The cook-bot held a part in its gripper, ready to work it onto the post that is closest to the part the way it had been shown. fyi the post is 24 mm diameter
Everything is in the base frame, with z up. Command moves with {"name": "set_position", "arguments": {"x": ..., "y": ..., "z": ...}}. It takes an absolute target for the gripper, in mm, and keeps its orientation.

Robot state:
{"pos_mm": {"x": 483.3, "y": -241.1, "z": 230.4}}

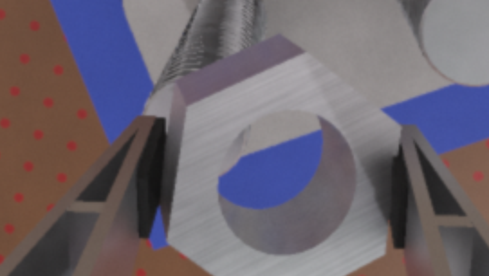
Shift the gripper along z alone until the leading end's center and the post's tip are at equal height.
{"name": "set_position", "arguments": {"x": 483.3, "y": -241.1, "z": 219.5}}

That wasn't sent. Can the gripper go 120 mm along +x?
{"name": "set_position", "arguments": {"x": 603.3, "y": -241.1, "z": 230.4}}
